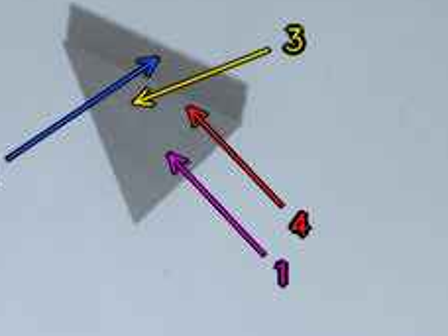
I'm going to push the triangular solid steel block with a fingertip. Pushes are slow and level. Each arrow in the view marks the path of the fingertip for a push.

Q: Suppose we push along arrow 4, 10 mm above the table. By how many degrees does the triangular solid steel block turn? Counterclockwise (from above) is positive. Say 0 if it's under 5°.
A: 29
